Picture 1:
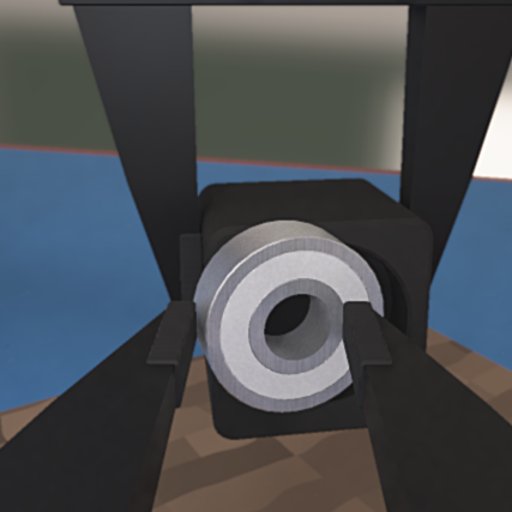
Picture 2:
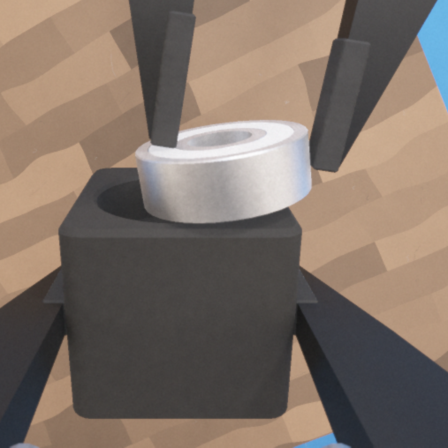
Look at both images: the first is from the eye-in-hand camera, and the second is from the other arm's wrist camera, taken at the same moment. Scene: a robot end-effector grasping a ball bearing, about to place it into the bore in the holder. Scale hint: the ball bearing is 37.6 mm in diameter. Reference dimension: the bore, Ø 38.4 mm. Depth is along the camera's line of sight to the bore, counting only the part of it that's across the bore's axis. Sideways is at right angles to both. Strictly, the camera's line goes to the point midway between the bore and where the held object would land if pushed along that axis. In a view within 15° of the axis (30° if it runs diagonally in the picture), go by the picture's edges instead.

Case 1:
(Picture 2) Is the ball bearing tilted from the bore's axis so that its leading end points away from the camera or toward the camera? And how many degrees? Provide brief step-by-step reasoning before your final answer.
If it were straight, the ball bearing would be seen about 73° from end-on
It's seen about 72° from end-on
Its back end leans 73 - 72 = 1° toward the camera, so its leading end points away from the camera
Answer: away, 1°
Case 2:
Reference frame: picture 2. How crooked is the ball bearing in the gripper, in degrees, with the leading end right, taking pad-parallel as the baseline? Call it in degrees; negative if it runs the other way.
17
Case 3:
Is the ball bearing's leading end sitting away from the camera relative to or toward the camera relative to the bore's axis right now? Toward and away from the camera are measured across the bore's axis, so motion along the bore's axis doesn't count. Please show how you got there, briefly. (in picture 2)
Picture 2: leading end at (226,191), bore at (176,194)
Picture 1: leading end at (279,305), bore at (326,327)
Let g be the gap along the axis, d the offset away from picture 2's camera, and s the offset to the right in picture 2
s ≈ 11.6 mm
In picture 2 it looks 0.6 mm out along the axis: 0.95 g + 0.3 d - 0.01 s = 0.6
In picture 1 it looks -9.1 mm out along the axis: 0.46 g + 0.77 d - 0.45 s = -9.1
Solving: g = 2.9 mm, d = -6.8 mm
Answer: toward
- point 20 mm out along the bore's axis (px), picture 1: (350,368)
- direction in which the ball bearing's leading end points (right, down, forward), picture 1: [-0.30, -0.26, 0.92]
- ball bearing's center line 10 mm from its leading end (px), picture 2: (220,148)
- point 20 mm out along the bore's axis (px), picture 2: (176,111)
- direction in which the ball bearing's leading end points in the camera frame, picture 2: [0.15, 0.93, 0.32]
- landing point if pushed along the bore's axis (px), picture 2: (225,204)
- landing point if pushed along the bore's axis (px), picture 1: (277,300)
